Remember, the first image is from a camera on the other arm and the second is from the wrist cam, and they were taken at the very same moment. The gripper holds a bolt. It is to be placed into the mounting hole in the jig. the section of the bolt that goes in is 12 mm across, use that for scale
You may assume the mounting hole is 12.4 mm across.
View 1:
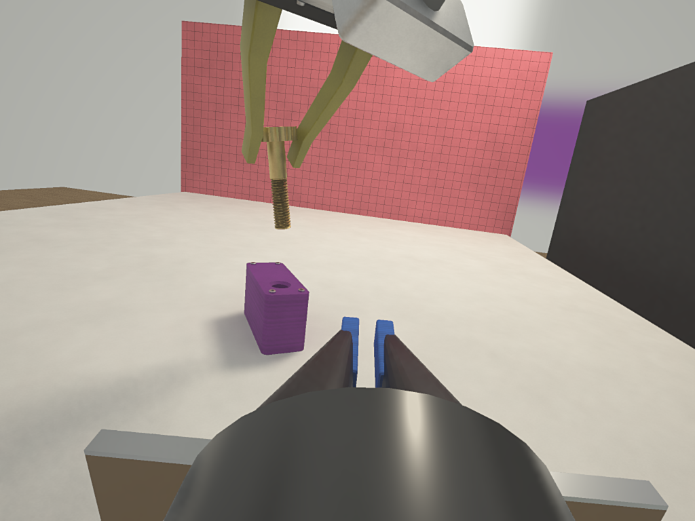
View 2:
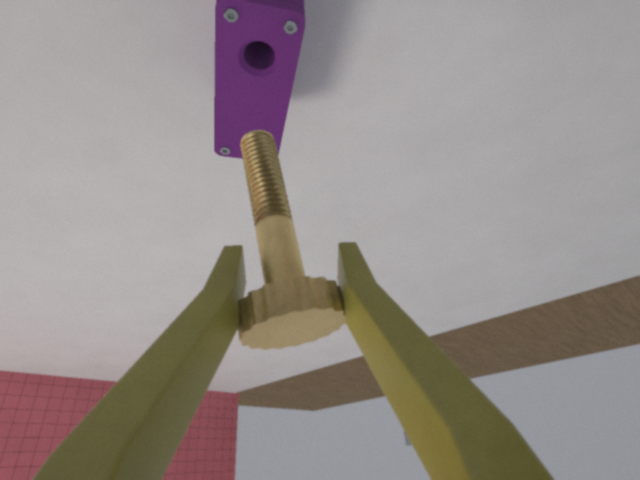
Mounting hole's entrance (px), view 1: [280, 284]
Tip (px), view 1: [282, 227]
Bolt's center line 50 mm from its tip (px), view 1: [276, 155]
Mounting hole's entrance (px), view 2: [259, 58]
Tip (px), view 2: [257, 142]
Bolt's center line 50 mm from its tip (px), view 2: [283, 270]
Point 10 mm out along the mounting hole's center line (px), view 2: [258, 75]
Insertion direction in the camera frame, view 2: [-0.06, -0.86, 0.50]
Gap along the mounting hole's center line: 42 mm
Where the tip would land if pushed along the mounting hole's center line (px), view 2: [260, 63]
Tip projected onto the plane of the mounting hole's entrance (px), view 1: [278, 283]

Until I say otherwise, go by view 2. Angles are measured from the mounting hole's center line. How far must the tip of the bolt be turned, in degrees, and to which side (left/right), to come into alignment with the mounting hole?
10 degrees, right

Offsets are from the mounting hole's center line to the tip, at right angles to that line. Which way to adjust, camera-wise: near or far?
Near.

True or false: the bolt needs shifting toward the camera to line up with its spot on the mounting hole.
True
